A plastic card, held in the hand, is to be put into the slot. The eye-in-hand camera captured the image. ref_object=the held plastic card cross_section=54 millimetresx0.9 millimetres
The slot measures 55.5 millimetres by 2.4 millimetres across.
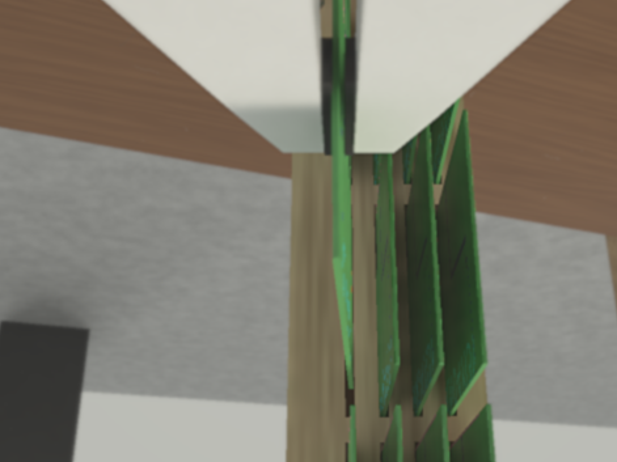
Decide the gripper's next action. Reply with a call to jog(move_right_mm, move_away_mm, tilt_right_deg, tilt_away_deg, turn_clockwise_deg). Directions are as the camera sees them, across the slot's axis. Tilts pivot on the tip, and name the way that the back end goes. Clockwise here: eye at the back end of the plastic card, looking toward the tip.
jog(0.0, -0.3, 2, 2, 0)
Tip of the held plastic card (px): [349, 264]
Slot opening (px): [348, 304]
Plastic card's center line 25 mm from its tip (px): [347, 225]
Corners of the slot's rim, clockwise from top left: [343, 204], [352, 204], [355, 417], [345, 417]
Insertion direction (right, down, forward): [-0.01, 0.43, 0.90]
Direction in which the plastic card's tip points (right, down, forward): [0.02, 0.40, 0.91]
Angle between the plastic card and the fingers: 6°
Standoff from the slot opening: 29.4 mm
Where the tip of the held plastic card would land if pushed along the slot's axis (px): [348, 303]
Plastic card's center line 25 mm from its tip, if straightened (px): [351, 221]
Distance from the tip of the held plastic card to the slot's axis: 0.3 mm
